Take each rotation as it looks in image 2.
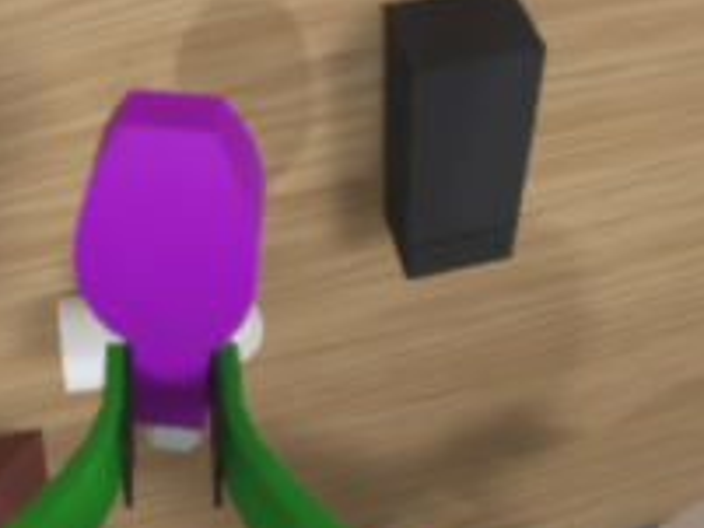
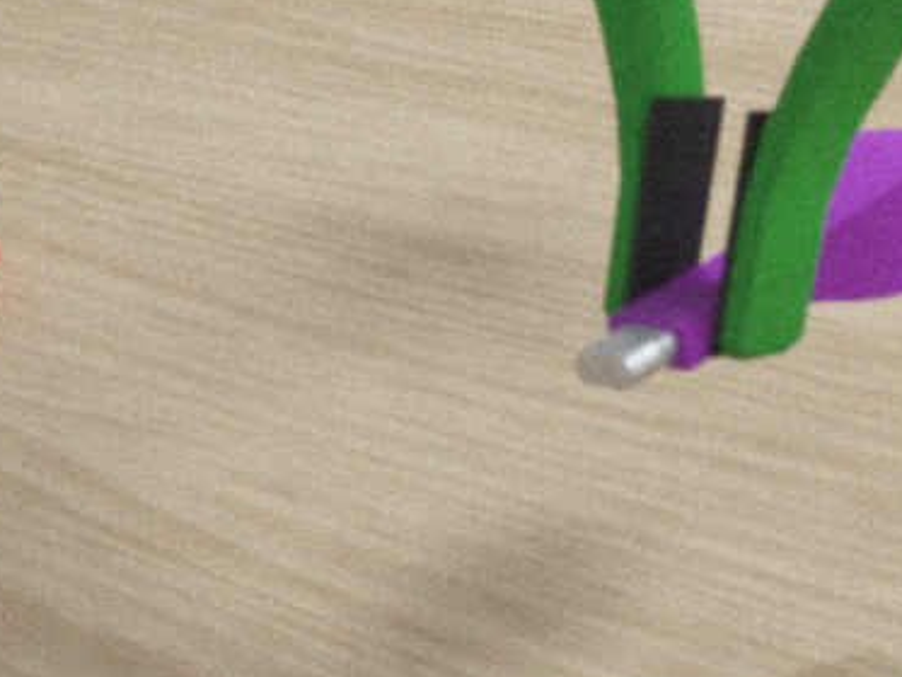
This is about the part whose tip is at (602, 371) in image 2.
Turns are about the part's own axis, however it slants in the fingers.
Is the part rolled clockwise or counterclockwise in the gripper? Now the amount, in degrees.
counterclockwise, 7.5 degrees
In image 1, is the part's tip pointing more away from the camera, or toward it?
away
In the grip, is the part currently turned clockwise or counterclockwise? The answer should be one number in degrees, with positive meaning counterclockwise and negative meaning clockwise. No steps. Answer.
+7.5
